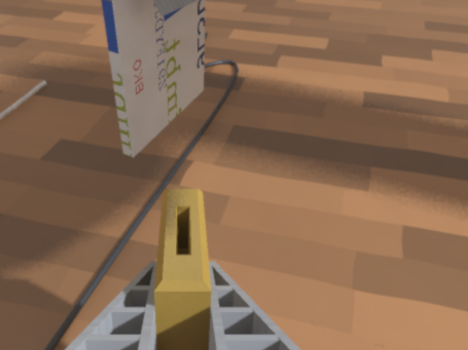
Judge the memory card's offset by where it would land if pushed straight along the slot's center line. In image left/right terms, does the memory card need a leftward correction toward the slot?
No

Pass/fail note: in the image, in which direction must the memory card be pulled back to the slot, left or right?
Right

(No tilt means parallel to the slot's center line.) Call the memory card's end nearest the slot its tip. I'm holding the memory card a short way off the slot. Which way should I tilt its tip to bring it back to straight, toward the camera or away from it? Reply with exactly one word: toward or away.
toward

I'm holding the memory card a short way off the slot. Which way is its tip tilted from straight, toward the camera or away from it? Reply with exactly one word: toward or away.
away

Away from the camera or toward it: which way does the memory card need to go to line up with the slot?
away

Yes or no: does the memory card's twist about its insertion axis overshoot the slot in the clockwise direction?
Yes

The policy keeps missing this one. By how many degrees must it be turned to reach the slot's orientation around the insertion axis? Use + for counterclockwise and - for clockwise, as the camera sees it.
31°
